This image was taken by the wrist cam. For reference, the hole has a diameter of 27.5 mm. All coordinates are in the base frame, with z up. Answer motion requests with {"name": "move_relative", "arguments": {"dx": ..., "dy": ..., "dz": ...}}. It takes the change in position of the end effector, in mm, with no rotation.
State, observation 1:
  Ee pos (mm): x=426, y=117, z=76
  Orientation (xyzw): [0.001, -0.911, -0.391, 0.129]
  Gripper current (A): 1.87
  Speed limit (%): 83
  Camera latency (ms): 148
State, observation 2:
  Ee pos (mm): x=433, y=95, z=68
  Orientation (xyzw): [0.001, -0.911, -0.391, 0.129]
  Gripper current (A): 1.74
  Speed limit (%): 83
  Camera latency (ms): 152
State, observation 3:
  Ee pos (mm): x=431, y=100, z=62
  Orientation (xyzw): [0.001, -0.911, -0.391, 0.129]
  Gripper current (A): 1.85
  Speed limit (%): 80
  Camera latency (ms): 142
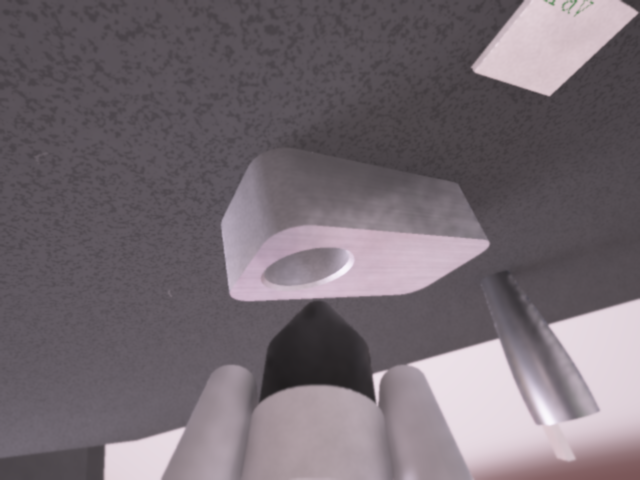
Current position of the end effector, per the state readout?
x=431, y=100, z=62

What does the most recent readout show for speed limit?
80%

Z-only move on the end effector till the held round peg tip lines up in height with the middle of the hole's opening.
{"name": "move_relative", "arguments": {"dx": 0, "dy": 0, "dz": -13}}

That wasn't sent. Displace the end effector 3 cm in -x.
{"name": "move_relative", "arguments": {"dx": -30, "dy": 0, "dz": 0}}
